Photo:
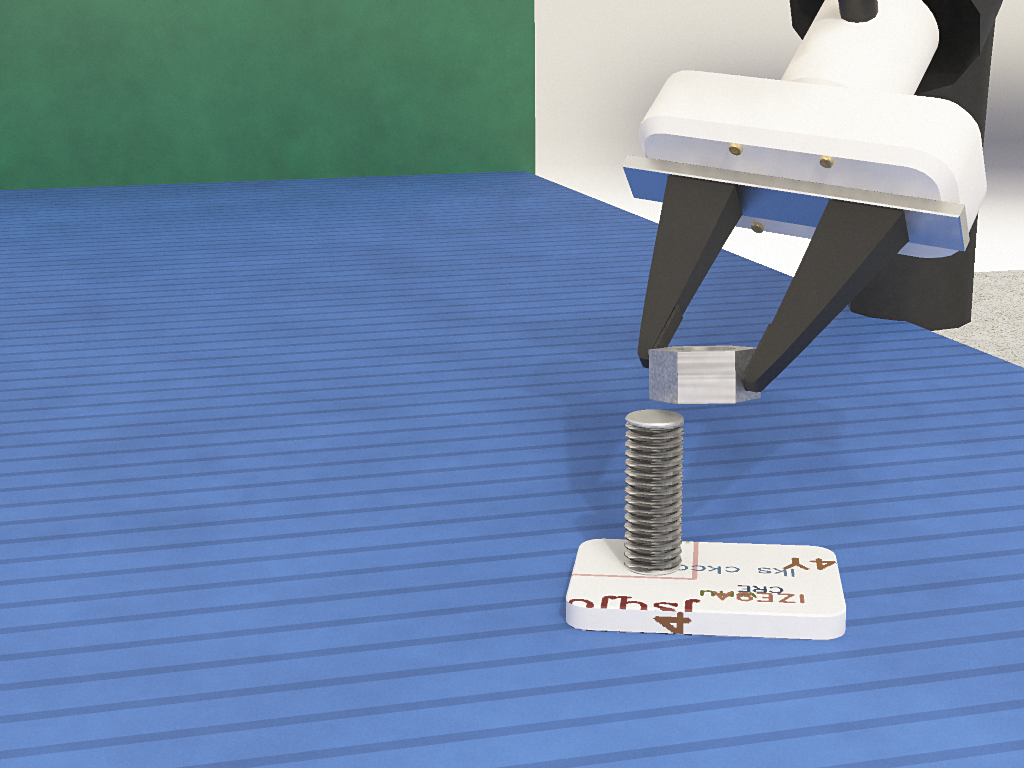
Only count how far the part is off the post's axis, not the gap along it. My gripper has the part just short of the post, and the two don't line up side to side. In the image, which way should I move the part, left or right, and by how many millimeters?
Left, 16.5 mm
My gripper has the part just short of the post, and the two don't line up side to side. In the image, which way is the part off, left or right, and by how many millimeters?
Right, 16.5 mm
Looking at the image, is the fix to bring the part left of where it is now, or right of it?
The fix is to bring it left.
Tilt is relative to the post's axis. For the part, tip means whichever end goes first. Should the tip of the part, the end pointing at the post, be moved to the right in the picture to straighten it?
No
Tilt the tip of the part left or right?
Left
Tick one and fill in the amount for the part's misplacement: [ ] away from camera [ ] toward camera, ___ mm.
Away from camera, 8.7 mm
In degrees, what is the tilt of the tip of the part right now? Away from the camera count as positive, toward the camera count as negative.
-9.1°
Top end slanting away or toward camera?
away
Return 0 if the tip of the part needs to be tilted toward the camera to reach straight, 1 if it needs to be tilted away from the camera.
1
